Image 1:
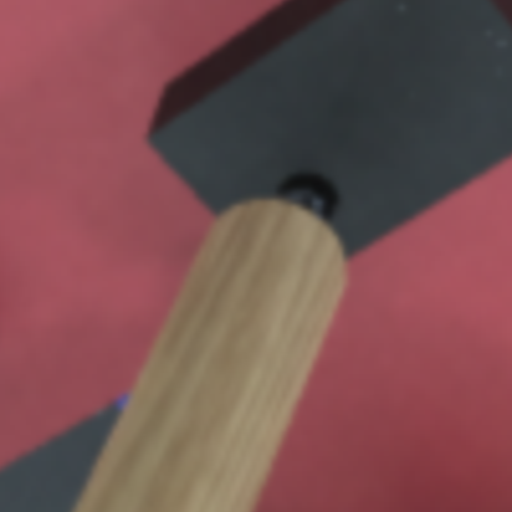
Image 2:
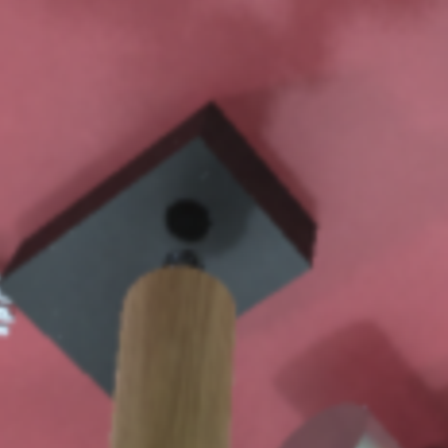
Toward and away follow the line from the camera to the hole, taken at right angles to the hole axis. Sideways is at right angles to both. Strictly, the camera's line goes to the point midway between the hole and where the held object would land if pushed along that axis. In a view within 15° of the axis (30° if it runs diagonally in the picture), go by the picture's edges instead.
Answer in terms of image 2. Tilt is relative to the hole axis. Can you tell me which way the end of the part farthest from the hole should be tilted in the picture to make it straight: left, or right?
Left

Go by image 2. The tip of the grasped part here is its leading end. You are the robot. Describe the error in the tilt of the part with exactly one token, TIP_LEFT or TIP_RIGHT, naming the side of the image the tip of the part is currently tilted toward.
TIP_LEFT

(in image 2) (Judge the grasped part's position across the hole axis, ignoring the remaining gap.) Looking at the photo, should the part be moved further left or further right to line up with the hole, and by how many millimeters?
Further left, 1.8 mm

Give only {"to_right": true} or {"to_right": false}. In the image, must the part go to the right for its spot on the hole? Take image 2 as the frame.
{"to_right": false}

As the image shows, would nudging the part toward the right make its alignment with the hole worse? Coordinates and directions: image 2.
Yes

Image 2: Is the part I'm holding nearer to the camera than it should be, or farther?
It's farther than it should be.

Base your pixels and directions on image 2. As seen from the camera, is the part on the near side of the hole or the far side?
far

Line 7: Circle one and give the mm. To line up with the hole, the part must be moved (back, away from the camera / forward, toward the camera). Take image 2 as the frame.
Forward, toward the camera, 3.7 mm
